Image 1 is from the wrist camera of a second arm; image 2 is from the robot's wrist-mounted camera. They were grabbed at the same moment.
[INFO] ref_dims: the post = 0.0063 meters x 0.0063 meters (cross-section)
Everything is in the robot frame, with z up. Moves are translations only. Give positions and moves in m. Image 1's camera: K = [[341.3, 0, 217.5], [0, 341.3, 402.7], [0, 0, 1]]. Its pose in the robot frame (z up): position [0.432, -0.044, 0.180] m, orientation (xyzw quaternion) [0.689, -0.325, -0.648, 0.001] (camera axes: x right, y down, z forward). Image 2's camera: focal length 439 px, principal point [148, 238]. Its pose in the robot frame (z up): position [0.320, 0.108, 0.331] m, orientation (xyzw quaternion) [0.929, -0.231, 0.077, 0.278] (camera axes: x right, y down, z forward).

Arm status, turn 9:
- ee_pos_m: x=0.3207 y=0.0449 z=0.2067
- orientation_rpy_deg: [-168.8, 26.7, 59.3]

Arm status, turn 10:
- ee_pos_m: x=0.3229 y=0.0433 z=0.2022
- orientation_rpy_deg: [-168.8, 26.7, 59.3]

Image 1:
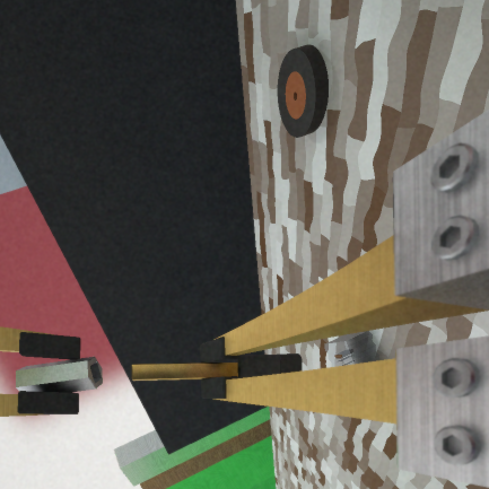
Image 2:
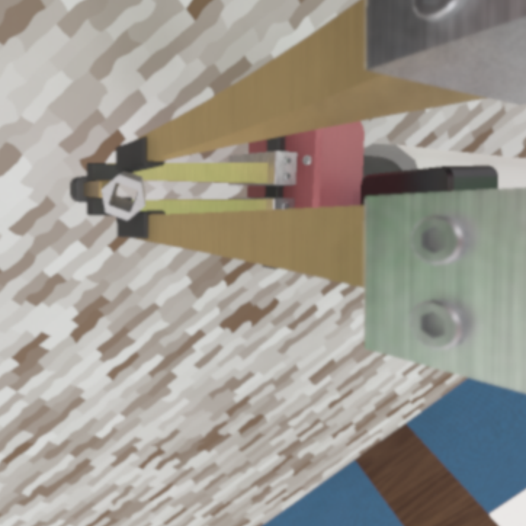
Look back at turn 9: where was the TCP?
x=0.3207 y=0.0449 z=0.2067
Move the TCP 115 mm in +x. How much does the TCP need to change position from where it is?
x=0.1150 y=0.0000 z=0.0000
